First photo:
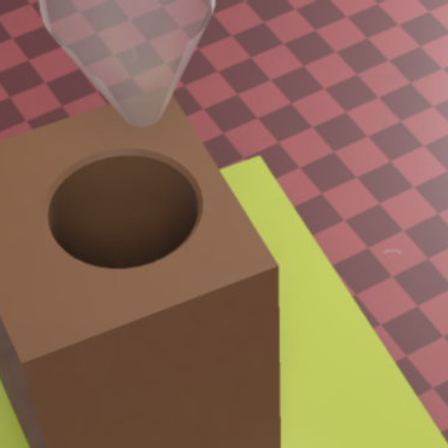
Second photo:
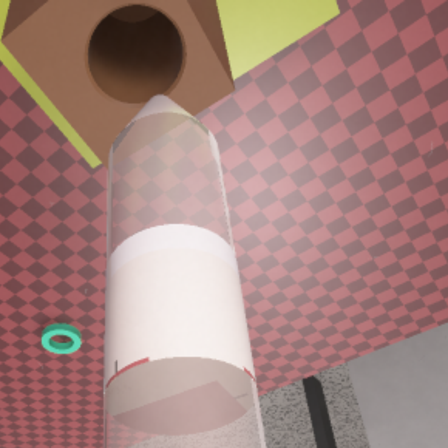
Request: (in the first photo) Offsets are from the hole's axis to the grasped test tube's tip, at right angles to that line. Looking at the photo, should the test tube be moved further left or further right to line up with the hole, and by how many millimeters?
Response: Further left, 5.8 mm

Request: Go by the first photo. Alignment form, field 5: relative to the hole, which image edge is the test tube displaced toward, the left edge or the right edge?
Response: Right edge

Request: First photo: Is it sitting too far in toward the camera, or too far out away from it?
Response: Too far in toward the camera

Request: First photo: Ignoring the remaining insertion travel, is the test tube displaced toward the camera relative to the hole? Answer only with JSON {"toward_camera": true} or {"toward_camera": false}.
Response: {"toward_camera": true}
